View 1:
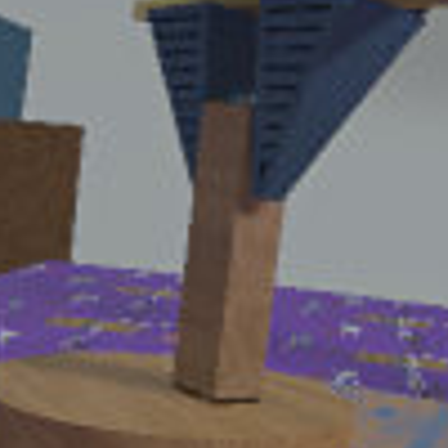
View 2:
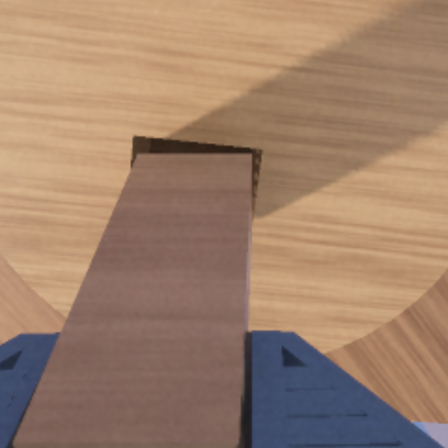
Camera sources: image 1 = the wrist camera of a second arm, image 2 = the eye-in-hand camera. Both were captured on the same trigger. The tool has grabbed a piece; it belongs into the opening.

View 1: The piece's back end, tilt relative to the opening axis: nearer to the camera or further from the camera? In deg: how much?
1° nearer
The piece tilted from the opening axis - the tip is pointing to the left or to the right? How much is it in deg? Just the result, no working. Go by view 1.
1° left
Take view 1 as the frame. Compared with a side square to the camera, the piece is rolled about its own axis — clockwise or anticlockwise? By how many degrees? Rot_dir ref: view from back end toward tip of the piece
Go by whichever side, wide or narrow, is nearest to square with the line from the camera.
35° anticlockwise
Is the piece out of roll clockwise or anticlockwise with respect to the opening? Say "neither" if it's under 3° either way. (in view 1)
anticlockwise
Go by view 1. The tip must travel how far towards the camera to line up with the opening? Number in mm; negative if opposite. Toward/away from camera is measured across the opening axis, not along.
0.6
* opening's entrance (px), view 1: (215, 393)
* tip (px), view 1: (215, 391)
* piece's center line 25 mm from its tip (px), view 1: (226, 298)
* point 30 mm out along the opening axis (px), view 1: (227, 280)
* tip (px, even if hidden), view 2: (196, 188)
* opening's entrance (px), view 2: (193, 185)
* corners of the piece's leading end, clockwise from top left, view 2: (143, 156), (247, 156), (247, 220), (145, 219)
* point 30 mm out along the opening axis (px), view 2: (180, 267)
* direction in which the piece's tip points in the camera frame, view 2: [-0.02, -0.27, 0.96]
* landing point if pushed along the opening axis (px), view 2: (196, 187)
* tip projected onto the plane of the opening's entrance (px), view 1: (215, 393)
